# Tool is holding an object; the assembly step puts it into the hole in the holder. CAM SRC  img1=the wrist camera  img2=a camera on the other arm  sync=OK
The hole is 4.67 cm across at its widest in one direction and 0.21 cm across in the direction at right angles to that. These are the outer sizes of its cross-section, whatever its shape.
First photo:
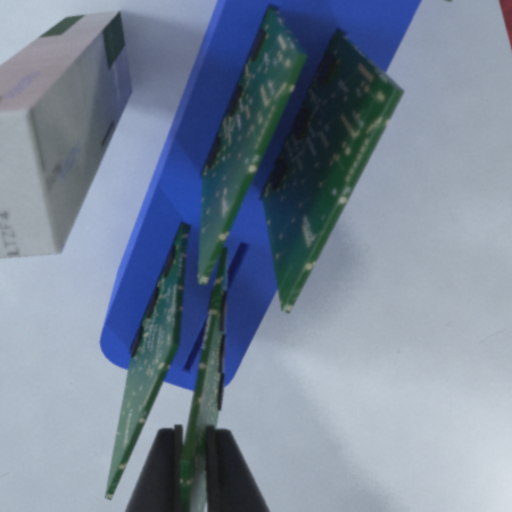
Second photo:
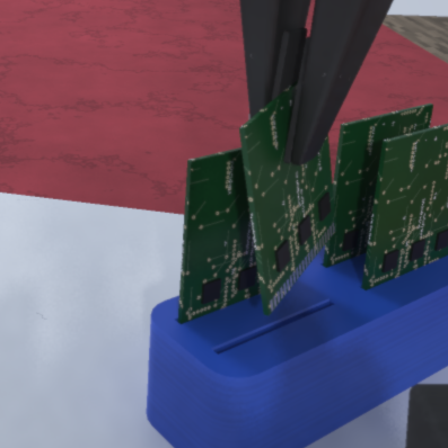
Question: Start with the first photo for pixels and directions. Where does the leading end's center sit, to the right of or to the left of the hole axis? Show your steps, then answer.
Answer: Leading end at (223, 316), hole at (213, 310)
Gap along the axis ≈ 14.8 mm
Pushed straight in, it lands at (222, 284)
Its miss has a component of 8.9 px right
Scale that way ≈ 3.54 px/mm
Offset = 8.9 / 3.54 = 2.5 mm
Answer: Right
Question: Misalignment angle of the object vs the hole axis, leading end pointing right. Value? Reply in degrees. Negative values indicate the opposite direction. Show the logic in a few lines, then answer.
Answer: Leading end at (223, 316)
30 mm back along its center line: (206, 415)
If it were straight, that would be at (225, 400)
The difference has a component of 18.9 px left
At about 4.64 px/mm, that's 18.9 / 4.64 = 4.1 mm
Its tail end leans asin(4.1 / 30) = 8° that way, so its leading end points right
Answer: 8
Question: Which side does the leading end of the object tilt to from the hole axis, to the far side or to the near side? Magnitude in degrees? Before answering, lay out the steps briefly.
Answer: Leading end at (223, 316)
30 mm back along its center line: (206, 415)
If it were straight, that would be at (225, 400)
The difference has a component of 17.5 px to the far side
At about 3.59 px/mm, that's 17.5 / 3.59 = 4.9 mm
Its tail end leans asin(4.9 / 30) = 9° that way, so its leading end points to the near side
Answer: 9° to the near side
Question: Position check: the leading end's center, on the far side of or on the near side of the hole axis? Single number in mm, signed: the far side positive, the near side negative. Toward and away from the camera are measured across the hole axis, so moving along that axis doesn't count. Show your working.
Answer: The first photo: leading end at (223, 316), hole at (213, 310)
The second photo: leading end at (302, 269), hole at (277, 324)
Let g be the gap along the axis, d the offset away from the first photo's camera, and s the offset to the right in the first photo
s ≈ 2.5 mm
In the first photo it looks 1.3 mm out along the axis: 0.58 g + 0.81 d - 0.01 s = 1.3
In the second photo it looks 16.4 mm out along the axis: 0.84 g - 0.5 d - 0.2 s = 16.4
Solving: g = 14.8 mm, d = -9.0 mm
Answer: -9.0
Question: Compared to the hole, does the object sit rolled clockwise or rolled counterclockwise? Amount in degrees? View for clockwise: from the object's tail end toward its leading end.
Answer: 19° counterclockwise
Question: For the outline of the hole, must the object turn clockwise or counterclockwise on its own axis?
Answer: Clockwise
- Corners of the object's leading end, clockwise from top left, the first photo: (221, 247), (228, 248), (224, 375), (218, 374)
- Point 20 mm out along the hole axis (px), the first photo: (214, 356)
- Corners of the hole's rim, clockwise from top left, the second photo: (213, 348), (329, 299), (335, 302), (218, 352)
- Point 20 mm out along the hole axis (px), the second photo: (284, 263)
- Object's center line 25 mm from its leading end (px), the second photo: (294, 195)
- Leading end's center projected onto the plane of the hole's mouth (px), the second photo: (297, 313)
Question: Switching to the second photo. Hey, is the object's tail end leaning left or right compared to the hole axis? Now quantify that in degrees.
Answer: 11° left
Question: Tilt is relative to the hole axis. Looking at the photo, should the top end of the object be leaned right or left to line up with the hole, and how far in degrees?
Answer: Right, 11°
